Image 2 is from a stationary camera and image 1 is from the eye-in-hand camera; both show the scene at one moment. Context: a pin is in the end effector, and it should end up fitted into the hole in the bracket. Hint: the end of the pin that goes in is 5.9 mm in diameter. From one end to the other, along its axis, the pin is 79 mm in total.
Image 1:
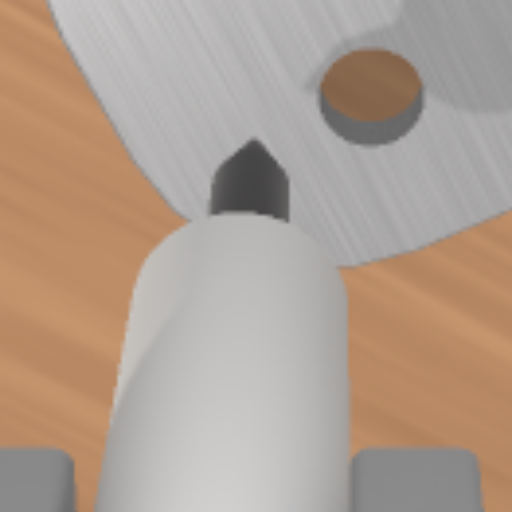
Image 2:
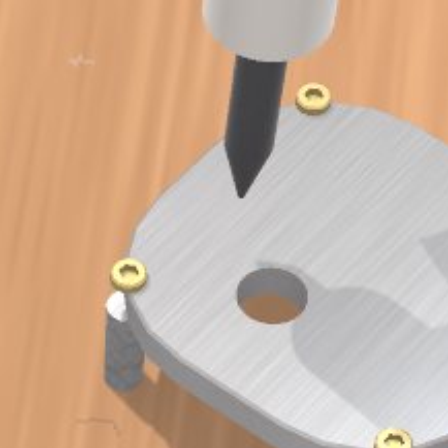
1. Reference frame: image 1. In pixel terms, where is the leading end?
(254, 143)
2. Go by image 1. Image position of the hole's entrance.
(371, 97)
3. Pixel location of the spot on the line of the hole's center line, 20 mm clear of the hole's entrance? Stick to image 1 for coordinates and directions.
(374, 207)
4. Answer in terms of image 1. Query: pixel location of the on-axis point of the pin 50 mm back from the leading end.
(226, 474)
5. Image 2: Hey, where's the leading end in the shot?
(241, 195)
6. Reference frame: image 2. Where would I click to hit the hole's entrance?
(271, 295)
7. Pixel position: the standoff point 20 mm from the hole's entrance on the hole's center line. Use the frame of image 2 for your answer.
(286, 182)
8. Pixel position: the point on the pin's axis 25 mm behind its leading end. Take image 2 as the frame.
(264, 40)
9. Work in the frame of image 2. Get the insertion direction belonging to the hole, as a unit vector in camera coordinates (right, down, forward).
[0.01, 0.49, 0.87]
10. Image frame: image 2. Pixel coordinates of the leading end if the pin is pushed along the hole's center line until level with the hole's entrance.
(236, 242)
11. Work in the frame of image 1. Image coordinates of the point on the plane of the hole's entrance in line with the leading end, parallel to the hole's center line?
(258, 99)
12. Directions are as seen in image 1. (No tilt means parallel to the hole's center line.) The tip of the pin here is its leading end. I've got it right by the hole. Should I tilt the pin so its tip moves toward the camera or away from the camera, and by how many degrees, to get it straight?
Tip toward the camera, 2°
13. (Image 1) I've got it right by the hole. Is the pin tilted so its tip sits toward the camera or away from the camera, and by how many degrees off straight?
Tip away from the camera, 2°
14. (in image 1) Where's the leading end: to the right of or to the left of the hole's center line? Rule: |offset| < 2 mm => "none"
left
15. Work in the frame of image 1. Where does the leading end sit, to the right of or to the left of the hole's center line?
left
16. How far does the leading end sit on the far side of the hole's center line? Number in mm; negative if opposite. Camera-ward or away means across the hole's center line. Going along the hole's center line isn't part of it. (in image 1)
0
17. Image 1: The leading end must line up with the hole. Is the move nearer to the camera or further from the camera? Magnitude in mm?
0 mm
